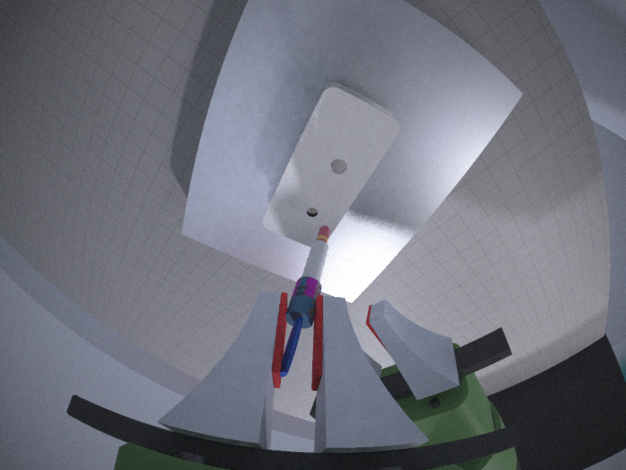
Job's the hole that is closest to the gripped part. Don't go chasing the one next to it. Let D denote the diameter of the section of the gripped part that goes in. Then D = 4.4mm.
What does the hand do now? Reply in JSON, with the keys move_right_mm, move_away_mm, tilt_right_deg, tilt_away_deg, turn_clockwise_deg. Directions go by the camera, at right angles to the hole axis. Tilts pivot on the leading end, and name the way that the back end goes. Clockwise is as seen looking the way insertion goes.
{"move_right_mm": -6.6, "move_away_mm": 0.3, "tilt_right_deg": 6, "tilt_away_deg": 0, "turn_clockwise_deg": 0}
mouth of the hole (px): [312, 212]
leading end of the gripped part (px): [325, 227]
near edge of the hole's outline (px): [312, 207]
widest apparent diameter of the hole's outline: 11 px
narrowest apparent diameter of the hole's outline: 9 px
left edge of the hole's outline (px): [306, 211]
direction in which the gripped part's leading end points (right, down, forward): [0.20, -0.62, 0.76]
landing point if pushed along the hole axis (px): [327, 214]
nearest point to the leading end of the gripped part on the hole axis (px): [309, 225]
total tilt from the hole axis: 5.9°
